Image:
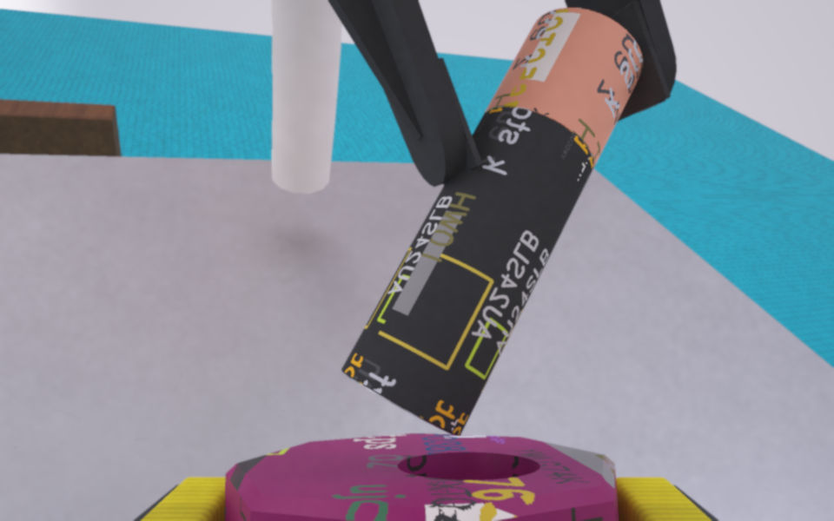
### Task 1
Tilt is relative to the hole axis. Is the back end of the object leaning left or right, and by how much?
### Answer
Right, 29°
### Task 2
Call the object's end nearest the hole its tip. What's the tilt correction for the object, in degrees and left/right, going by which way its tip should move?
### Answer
29° right
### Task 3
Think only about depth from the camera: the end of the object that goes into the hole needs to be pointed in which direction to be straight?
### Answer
Away from the camera
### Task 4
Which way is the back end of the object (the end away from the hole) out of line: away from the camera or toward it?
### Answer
Away from the camera
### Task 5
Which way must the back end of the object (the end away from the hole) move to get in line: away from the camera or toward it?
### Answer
Toward it
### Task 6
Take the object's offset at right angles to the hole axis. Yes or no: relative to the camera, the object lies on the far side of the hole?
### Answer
No
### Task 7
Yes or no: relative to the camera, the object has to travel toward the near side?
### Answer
No
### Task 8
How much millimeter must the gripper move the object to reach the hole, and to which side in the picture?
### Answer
10.6 mm to the right
